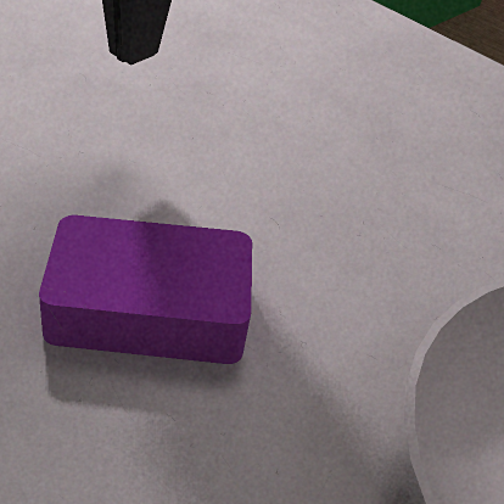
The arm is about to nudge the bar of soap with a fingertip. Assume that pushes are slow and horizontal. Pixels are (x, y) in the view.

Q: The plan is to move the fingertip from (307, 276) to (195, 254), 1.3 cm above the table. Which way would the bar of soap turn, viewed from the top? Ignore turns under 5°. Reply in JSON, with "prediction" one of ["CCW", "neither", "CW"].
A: {"prediction": "CCW"}
